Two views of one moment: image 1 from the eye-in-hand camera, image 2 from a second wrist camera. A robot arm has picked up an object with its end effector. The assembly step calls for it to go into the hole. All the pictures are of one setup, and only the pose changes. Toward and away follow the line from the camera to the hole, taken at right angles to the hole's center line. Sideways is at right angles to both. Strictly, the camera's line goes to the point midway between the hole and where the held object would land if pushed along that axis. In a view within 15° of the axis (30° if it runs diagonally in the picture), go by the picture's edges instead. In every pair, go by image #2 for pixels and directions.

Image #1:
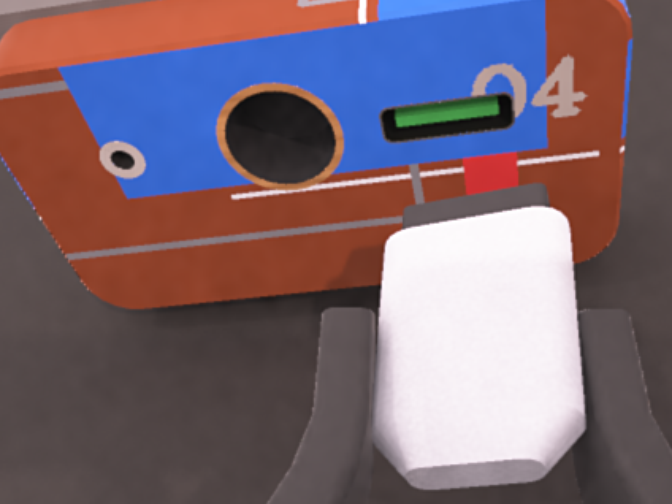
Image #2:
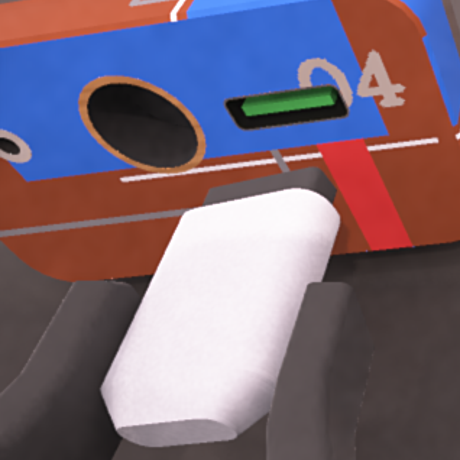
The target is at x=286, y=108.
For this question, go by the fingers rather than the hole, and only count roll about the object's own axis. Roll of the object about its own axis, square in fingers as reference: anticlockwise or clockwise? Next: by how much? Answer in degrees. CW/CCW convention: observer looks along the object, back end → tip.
Anticlockwise, 17 degrees
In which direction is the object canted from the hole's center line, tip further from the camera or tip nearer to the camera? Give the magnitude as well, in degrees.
Nearer, 5 degrees
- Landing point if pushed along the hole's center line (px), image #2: x=306, y=106

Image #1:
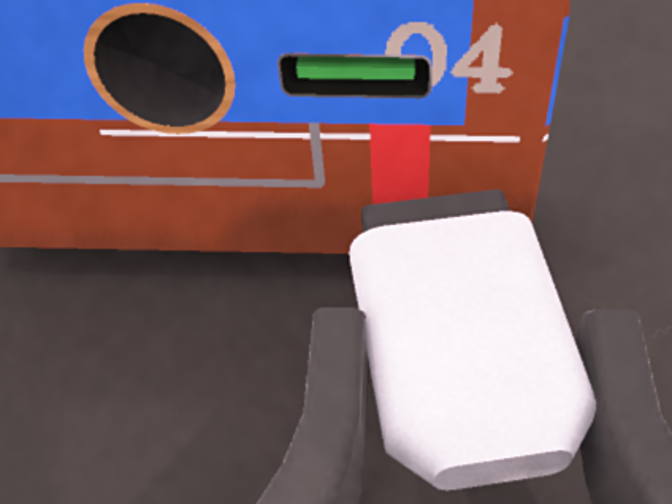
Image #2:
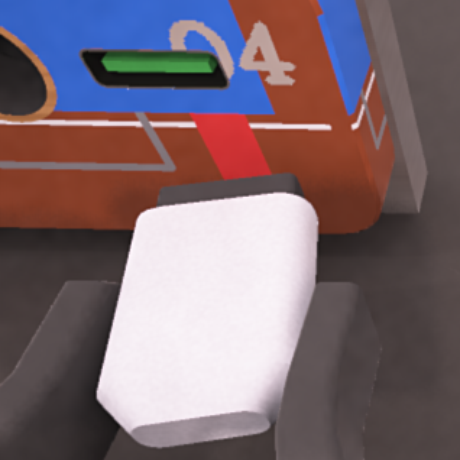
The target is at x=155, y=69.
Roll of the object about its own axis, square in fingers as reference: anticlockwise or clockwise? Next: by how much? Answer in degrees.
0 degrees
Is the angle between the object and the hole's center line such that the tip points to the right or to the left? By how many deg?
Left, 9 degrees
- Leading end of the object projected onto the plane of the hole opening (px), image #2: x=257, y=137

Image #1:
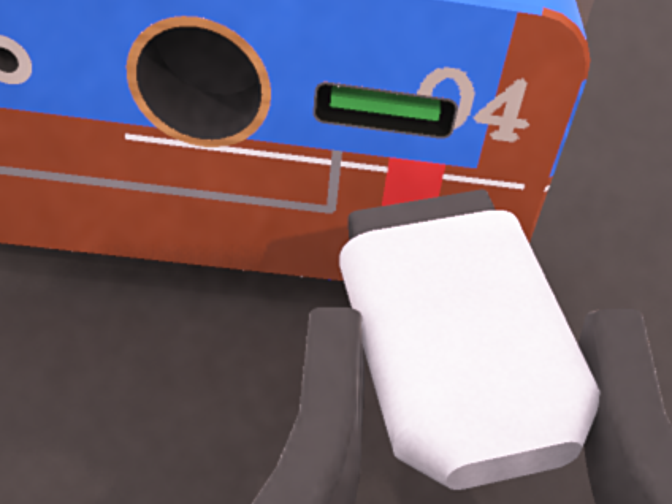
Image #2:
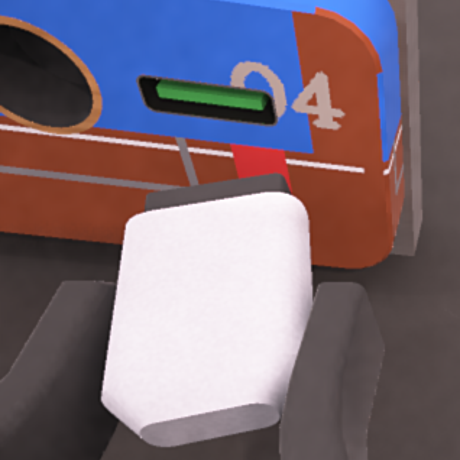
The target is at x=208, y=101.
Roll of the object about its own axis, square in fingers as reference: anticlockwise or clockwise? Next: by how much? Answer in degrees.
Clockwise, 1 degree
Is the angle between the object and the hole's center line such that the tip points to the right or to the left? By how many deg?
Left, 14 degrees
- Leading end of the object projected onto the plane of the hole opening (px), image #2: x=251, y=135
